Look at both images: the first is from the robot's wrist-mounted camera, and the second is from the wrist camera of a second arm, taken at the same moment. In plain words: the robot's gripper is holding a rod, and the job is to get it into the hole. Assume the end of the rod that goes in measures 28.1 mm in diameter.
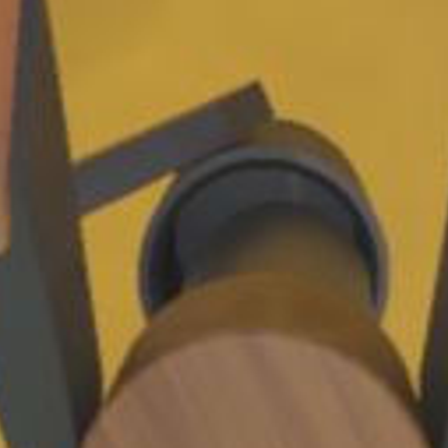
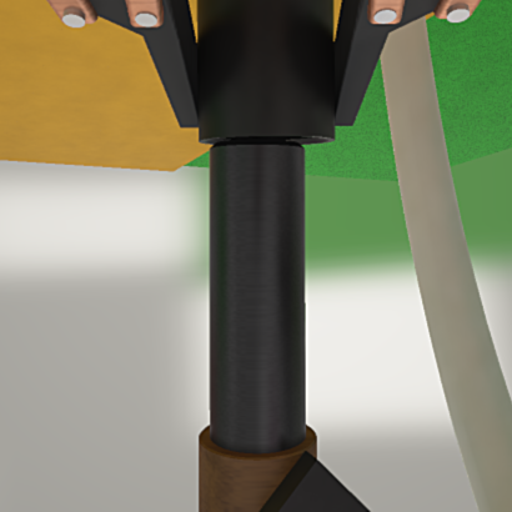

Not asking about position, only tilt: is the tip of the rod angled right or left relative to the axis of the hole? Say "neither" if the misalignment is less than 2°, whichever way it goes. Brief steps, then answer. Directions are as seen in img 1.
Tip at (279, 292)
50 mm back along its center line: (271, 362)
If it were straight, that would be at (279, 355)
The difference has a component of 8.4 px left
At about 7.75 px/mm, that's 8.4 / 7.75 = 1.1 mm
Its back end leans asin(1.1 / 50) = 1° that way, so its tip points right
Final answer: neither
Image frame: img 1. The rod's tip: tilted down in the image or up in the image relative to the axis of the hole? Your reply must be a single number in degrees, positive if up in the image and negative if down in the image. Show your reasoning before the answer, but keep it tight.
Tip at (279, 292)
50 mm back along its center line: (271, 362)
If it were straight, that would be at (279, 355)
The difference has a component of 7.5 px down in the image
At about 7.77 px/mm, that's 7.5 / 7.77 = 1.0 mm
Its back end leans asin(1.0 / 50) = 1° that way, so its tip points up in the image
Final answer: 1
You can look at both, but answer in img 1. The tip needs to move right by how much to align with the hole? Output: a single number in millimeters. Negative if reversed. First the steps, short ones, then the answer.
Tip at (279, 292), hole at (263, 279)
Gap along the axis ≈ 0.5 mm
Pushed straight in, it lands at (279, 292)
Its miss has a component of 15.5 px right
Scale that way ≈ 6.42 px/mm
Offset = 15.5 / 6.42 = 2.4 mm
Final answer: -2.4
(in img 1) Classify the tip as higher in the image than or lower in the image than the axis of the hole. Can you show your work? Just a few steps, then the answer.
Tip at (279, 292), hole at (263, 279)
Gap along the axis ≈ 0.5 mm
Pushed straight in, it lands at (279, 292)
Its miss has a component of 12.8 px down in the image
Scale that way ≈ 6.54 px/mm
Offset = 12.8 / 6.54 = 2.0 mm
Final answer: lower
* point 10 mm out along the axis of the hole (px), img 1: (263, 289)
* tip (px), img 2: (257, 143)
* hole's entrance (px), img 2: (266, 141)
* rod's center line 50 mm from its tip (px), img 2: (257, 314)
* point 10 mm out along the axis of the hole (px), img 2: (267, 175)
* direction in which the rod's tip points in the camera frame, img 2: [0.00, -1.00, 0.01]
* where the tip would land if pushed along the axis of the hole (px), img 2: (257, 141)
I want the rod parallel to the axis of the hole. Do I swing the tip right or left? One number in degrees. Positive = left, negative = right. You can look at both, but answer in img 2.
0
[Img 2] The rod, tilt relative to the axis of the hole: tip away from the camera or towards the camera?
away
